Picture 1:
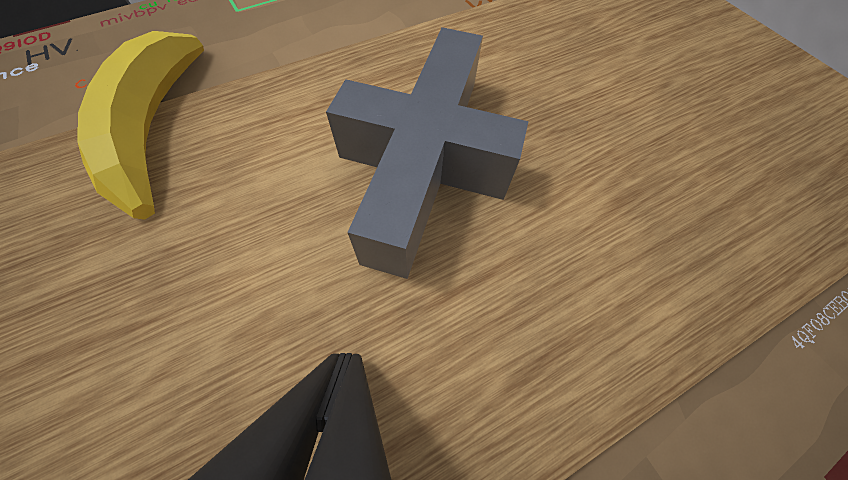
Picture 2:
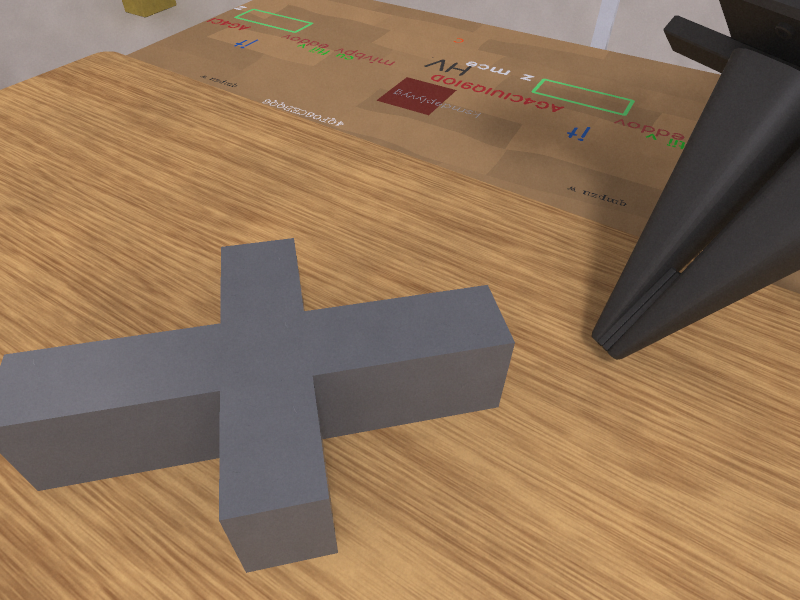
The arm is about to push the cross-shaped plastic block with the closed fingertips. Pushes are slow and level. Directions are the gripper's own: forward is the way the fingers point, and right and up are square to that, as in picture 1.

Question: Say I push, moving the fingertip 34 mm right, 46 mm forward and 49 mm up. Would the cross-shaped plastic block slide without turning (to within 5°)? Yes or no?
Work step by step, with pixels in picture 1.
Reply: The push goes from [346, 358] to [437, 205].
In picture 1, it goes mostly up.
The center of mass is at [426, 140]. Projected to the push's height, it's at [425, 154].
The push's line passes right of the center of mass.
Pushing up, right of the center of mass, turns it counterclockwise.
Answer: No

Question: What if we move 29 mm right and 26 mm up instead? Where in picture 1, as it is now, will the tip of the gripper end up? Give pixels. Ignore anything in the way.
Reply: [428, 293]

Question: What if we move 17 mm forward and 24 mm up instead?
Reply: [353, 279]

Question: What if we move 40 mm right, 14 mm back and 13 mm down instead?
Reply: [457, 418]

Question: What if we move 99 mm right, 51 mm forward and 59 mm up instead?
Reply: [577, 184]

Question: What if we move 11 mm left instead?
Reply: [316, 358]
